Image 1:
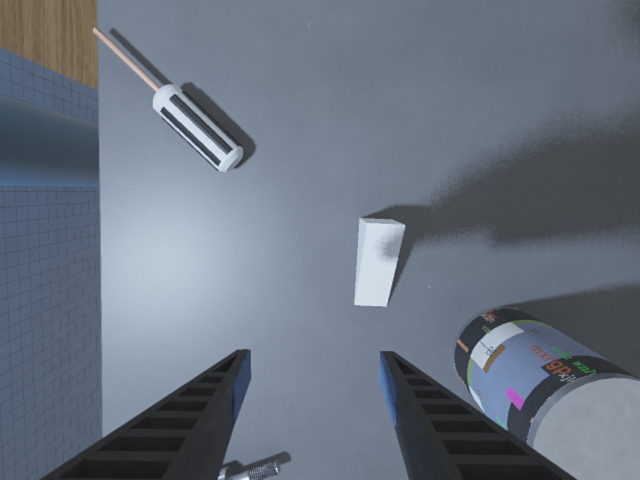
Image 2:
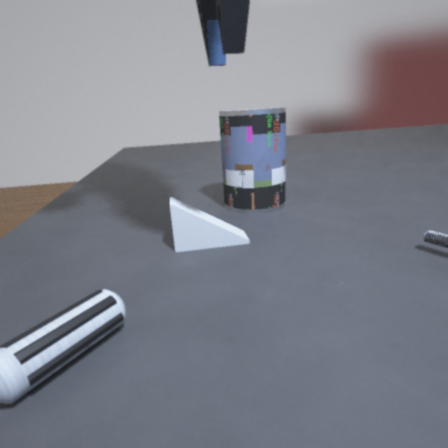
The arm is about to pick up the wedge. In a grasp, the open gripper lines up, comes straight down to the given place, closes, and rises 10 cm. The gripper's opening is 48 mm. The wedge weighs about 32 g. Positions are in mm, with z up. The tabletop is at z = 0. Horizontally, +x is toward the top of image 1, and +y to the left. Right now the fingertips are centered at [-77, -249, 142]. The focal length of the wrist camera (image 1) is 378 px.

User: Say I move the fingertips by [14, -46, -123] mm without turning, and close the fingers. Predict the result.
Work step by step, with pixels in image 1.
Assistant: Open fingertips: [349, 262] and [418, 263]
Their height above the table: 19 mm
Way in: clear.
The fingers overlap it by 9 mm from their tips.
Width at the pads: 23 mm
Once gripped, the pads press on it head-on.
Weight: about 32 g
Center of mass: [376, 253], 6 mm horizontally from the middle of where it's gripped
The pads can hold that.
Answer: It's held firmly, and lifts cleanly.

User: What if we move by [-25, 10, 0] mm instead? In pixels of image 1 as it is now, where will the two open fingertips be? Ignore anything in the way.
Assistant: [225, 426] and [351, 427]

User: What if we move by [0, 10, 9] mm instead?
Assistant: [219, 376] and [356, 377]

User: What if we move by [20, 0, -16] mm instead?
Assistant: [257, 299] and [374, 301]
